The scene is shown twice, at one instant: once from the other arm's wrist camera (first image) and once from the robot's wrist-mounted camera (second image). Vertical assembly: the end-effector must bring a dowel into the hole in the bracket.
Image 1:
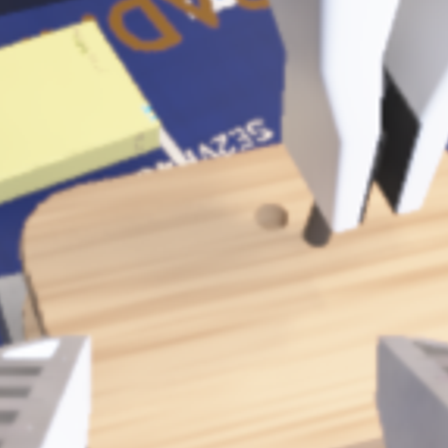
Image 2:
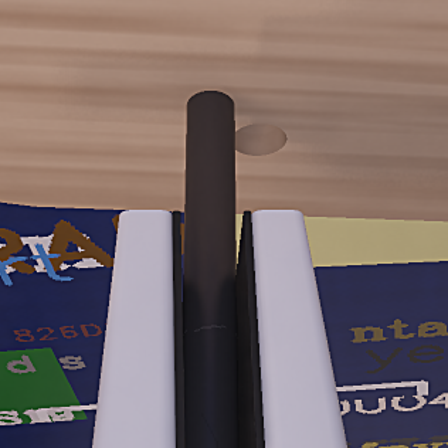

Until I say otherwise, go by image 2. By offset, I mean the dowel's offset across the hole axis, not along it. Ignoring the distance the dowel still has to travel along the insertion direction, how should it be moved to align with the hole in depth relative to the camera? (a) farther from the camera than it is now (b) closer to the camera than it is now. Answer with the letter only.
a

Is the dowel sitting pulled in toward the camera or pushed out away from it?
Pulled in toward the camera, 7 mm.

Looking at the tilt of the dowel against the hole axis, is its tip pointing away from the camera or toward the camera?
Away

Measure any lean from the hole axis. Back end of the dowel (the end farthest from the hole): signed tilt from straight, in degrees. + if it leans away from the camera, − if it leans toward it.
-5°

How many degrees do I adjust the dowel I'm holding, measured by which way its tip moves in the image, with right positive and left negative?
-2°

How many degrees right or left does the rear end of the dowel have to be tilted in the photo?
2° right.
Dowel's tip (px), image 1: (316, 235)
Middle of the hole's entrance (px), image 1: (271, 216)
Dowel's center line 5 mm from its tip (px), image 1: (322, 219)
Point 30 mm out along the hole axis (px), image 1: (292, 101)
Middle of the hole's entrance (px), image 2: (258, 140)
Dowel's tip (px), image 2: (210, 106)
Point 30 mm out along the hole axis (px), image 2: (275, 401)
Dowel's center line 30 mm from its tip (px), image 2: (209, 361)
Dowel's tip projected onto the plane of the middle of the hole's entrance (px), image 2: (210, 103)
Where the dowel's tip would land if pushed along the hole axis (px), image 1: (315, 237)

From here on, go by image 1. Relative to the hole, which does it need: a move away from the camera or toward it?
away

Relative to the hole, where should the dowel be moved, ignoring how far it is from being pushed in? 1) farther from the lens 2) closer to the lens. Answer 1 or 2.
1
